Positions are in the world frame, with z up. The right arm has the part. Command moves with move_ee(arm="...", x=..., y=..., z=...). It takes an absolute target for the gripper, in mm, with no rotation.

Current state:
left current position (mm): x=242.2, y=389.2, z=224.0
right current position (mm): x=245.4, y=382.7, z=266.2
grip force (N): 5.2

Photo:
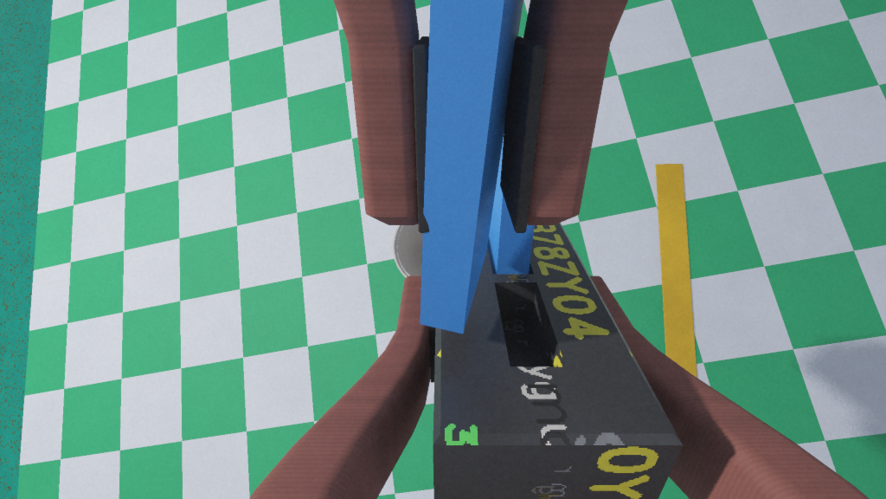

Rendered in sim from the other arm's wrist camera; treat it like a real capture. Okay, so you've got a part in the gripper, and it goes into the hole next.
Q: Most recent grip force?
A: 5.2 N
